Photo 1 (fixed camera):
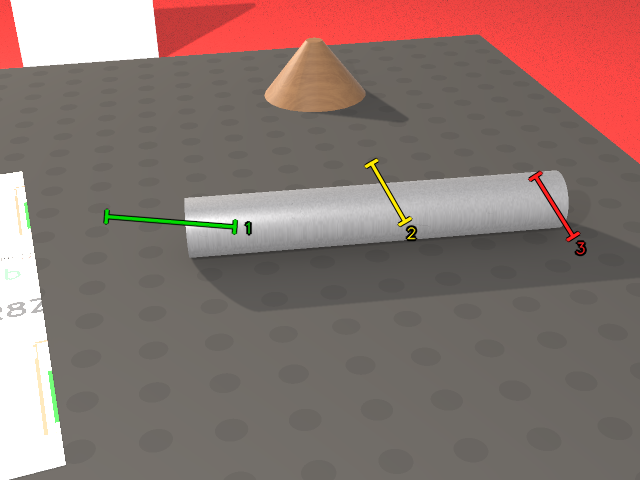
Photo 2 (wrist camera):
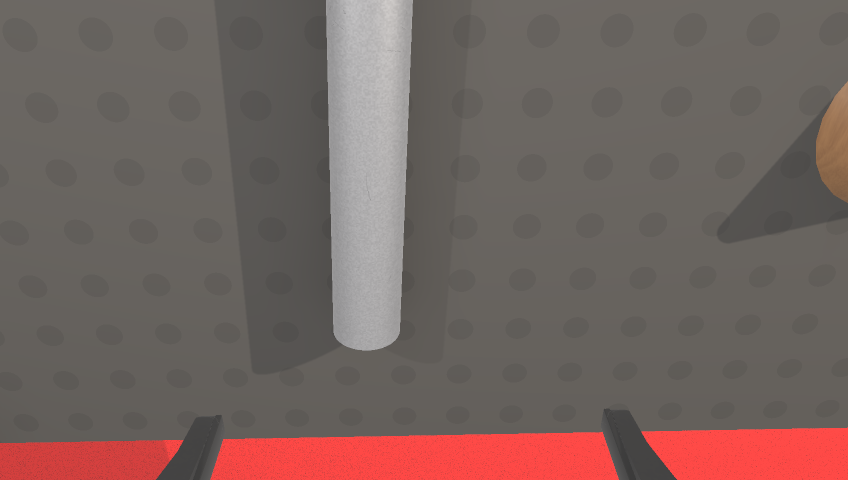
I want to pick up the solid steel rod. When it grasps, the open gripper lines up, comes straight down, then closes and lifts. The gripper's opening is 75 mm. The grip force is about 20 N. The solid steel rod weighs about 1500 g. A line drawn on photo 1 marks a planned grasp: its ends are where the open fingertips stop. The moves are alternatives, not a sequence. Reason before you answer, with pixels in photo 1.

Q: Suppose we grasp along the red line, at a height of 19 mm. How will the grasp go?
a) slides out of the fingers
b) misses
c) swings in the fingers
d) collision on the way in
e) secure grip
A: Open fingertips: (535, 176) and (573, 236)
Way in: clear.
The fingers overlap it by 14 mm from their tips.
Width at the pads: 33 mm
Once gripped, the pads press on it about 10° from head-on.
Weight: about 1500 g
Center of mass: (376, 213), 102 mm horizontally from the middle of where it's gripped
That's more twist than the pads can resist.
Answer: c

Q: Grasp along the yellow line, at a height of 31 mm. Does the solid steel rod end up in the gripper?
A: Open fingertips: (371, 163) and (404, 221)
Way in: clear.
The fingers overlap it by 2 mm from their tips.
They meet a corner or a slope.
That's too steep for friction to hold.
Answer: No
